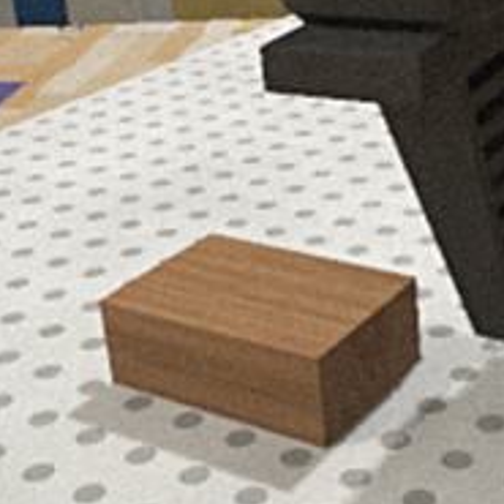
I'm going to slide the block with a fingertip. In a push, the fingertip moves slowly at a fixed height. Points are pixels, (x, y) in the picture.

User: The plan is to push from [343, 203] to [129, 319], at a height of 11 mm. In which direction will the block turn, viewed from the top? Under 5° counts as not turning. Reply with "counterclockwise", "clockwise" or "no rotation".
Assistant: counterclockwise
